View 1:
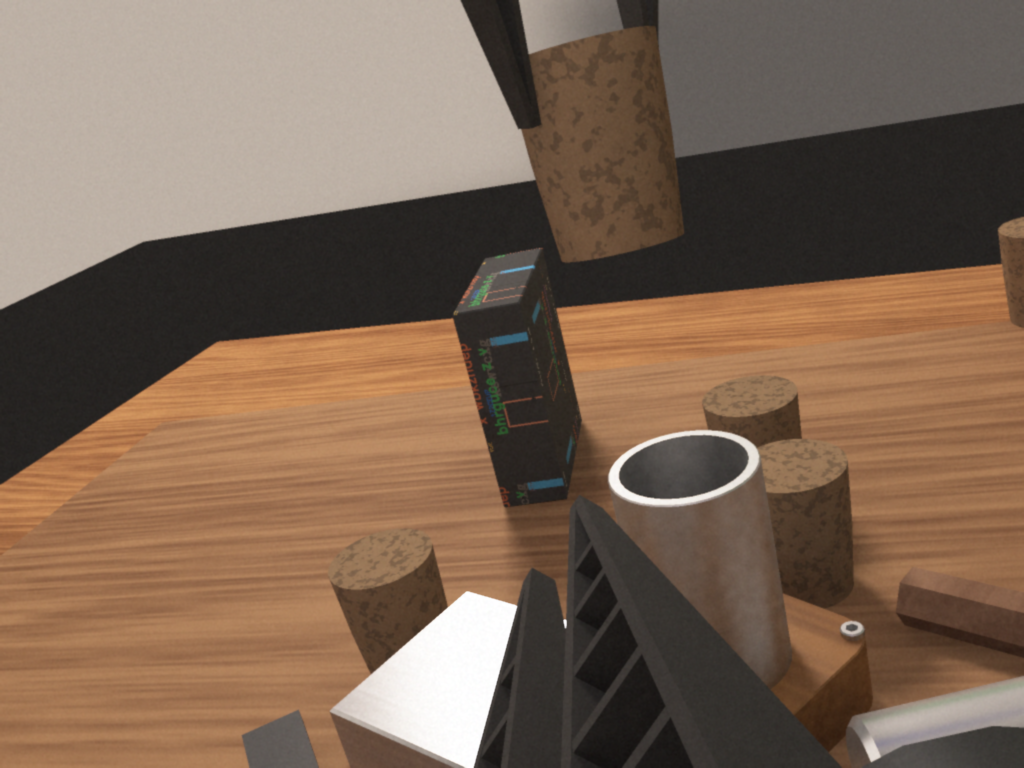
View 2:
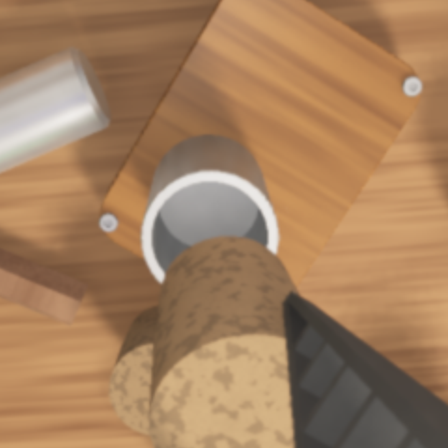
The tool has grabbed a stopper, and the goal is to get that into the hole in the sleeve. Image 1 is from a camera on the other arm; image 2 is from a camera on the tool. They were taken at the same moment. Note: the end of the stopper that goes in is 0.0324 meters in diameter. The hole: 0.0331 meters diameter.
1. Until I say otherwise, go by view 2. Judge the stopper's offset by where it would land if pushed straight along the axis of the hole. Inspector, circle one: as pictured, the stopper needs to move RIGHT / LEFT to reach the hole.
Left

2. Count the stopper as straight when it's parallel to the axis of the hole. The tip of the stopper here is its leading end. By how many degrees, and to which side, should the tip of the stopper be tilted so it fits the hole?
3.2° to the right

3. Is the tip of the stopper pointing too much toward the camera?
Yes

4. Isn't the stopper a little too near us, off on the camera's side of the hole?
Yes
